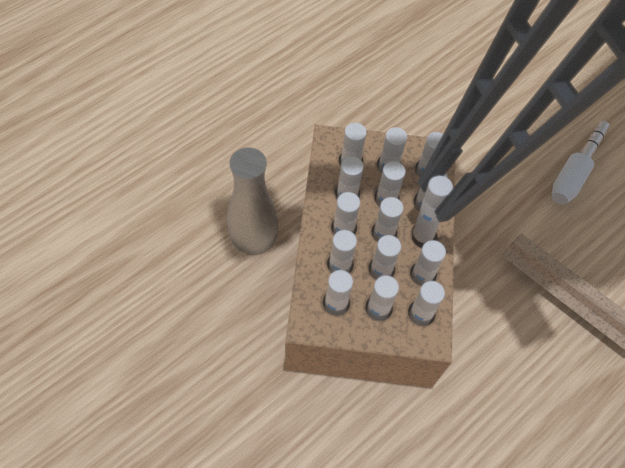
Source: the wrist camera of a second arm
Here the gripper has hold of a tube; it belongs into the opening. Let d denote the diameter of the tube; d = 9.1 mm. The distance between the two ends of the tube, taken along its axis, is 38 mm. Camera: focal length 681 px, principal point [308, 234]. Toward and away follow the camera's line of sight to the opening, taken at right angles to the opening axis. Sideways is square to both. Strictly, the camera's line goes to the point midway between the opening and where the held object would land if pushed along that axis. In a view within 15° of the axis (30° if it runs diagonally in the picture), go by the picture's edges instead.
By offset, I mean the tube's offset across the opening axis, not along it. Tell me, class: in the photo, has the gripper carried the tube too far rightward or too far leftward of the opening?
It has carried it too far leftward.
